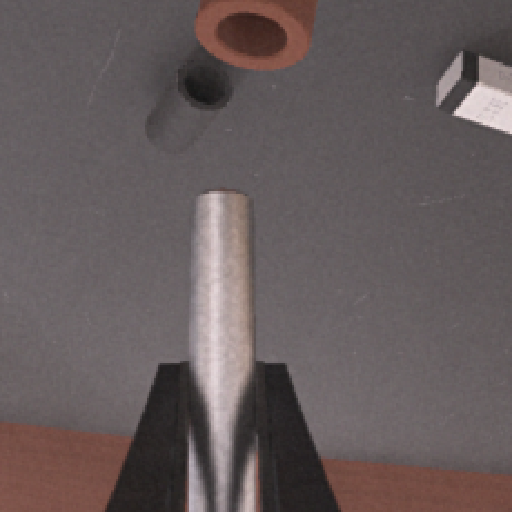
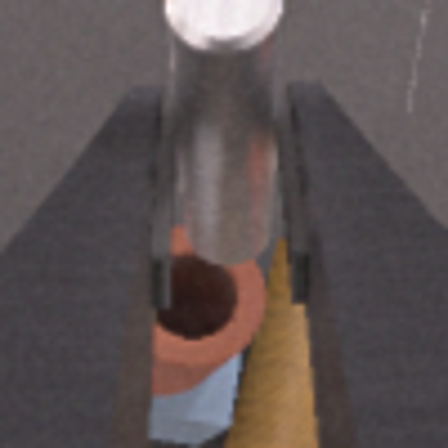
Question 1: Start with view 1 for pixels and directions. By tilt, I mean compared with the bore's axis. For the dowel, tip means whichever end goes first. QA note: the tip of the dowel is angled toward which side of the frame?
Left
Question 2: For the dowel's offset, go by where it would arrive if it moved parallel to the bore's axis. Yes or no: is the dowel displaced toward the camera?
No
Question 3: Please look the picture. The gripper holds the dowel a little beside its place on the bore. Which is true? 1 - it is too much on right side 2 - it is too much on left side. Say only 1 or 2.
1
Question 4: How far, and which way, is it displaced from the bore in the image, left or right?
1 mm right
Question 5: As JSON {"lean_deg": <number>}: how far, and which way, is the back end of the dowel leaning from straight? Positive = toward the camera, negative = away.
{"lean_deg": -5.6}
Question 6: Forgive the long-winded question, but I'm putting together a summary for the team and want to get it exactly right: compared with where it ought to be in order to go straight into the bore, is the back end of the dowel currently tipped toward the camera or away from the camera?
Away
